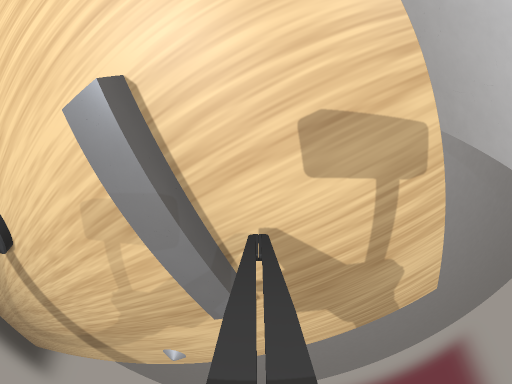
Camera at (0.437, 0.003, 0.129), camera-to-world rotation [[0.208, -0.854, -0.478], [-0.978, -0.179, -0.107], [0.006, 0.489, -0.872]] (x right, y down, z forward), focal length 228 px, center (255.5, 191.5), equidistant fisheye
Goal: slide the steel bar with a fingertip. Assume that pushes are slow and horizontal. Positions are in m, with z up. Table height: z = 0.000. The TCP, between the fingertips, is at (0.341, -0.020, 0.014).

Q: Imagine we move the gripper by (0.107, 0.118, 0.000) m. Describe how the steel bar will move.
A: It slides along with almost no turn.

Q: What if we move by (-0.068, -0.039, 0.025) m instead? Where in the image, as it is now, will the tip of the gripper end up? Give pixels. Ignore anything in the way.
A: (287, 324)
